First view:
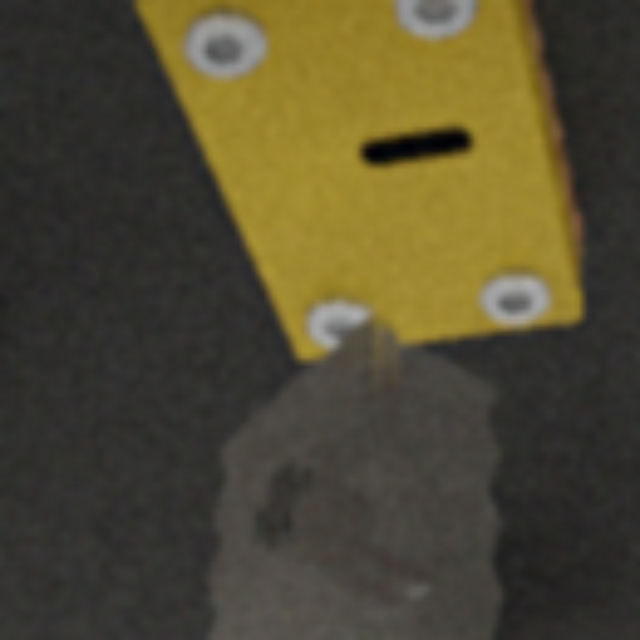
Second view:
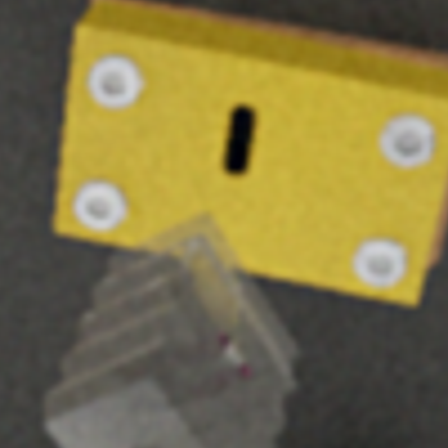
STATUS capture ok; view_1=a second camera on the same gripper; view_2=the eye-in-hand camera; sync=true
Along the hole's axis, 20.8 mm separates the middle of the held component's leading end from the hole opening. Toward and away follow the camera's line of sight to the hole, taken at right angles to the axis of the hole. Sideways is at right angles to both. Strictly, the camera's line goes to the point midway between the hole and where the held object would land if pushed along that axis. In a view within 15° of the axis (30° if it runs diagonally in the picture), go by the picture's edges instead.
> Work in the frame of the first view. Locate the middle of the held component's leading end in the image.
[356, 340]

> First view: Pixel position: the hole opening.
[416, 146]

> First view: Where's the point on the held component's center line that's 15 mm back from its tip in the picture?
[352, 489]

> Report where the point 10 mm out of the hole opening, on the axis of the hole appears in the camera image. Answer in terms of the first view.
[415, 224]

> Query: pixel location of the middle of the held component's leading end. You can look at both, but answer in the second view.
[217, 266]

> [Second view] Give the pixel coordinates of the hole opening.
[239, 141]

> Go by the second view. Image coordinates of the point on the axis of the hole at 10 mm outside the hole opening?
[225, 178]

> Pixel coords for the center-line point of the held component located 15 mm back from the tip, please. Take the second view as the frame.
[192, 342]

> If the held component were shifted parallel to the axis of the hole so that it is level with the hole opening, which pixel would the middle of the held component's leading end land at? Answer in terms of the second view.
[246, 180]

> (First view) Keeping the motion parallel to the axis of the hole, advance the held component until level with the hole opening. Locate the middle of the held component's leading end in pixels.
[362, 169]

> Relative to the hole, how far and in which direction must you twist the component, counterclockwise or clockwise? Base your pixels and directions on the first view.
Twist it 39° clockwise.

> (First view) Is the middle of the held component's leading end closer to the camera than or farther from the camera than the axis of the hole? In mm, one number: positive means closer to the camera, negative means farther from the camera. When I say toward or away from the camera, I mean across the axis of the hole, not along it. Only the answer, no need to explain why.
-2.7

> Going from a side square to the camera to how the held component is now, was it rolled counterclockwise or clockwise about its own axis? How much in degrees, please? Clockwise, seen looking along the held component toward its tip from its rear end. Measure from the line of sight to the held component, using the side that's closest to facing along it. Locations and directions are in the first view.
35° clockwise

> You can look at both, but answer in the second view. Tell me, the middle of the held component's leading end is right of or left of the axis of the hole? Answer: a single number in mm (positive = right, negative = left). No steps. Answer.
2.3

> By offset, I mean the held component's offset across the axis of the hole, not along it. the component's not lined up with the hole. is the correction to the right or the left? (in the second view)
to the left
